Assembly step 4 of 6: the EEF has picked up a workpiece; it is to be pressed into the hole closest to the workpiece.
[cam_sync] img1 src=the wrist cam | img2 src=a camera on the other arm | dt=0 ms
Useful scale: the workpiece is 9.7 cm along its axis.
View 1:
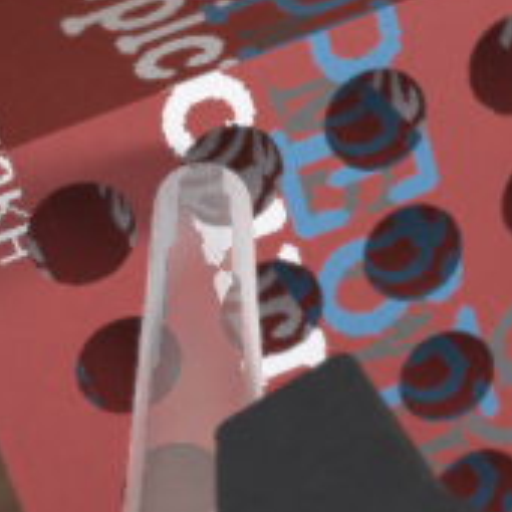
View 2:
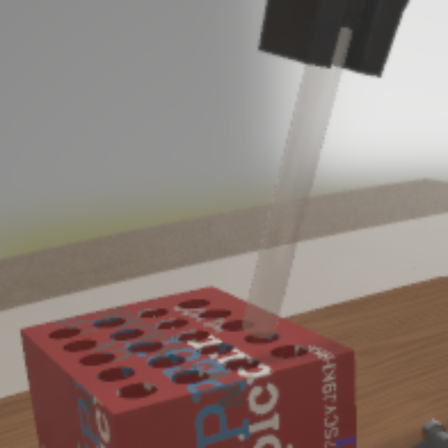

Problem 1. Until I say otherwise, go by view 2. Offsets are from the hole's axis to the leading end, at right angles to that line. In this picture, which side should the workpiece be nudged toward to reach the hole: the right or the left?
It should be nudged toward the left.
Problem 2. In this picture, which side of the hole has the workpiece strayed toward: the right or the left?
It has strayed toward the right.
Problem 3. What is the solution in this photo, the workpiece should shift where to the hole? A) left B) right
A
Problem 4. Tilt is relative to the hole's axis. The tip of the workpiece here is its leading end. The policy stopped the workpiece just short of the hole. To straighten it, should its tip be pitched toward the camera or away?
Its tip should be pitched toward the camera.
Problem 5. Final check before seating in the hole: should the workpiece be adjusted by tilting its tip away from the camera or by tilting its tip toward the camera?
It should be adjusted by tilting its tip 3° toward the camera.
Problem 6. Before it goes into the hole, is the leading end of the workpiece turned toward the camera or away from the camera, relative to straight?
away
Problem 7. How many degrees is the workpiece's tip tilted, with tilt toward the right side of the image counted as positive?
-16°
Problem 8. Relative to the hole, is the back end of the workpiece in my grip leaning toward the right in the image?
Yes
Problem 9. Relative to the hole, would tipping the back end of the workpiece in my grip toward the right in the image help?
No
